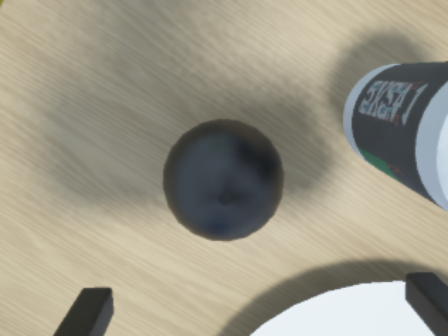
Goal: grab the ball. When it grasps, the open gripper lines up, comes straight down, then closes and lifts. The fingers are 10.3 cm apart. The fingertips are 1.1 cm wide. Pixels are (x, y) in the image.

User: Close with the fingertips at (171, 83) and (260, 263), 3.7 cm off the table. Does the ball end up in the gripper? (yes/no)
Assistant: yes
